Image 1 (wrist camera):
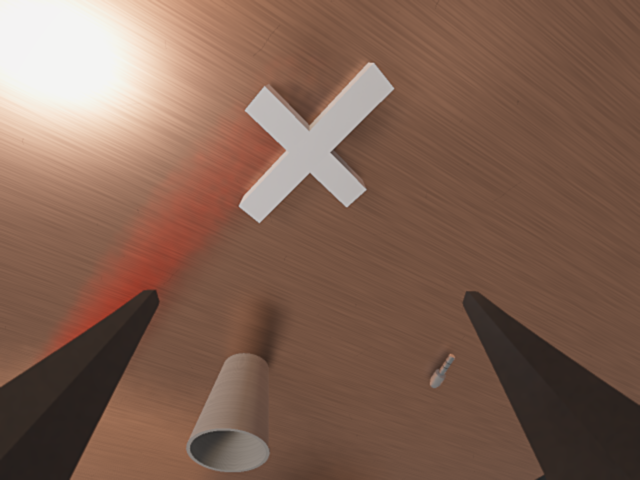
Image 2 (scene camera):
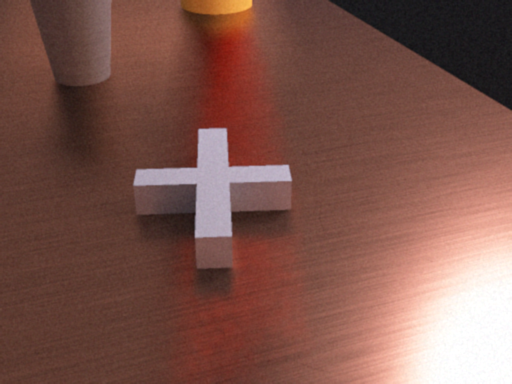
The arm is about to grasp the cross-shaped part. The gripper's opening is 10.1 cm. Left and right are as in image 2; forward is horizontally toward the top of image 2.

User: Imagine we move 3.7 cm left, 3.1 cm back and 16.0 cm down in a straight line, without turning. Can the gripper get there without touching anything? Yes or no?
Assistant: No
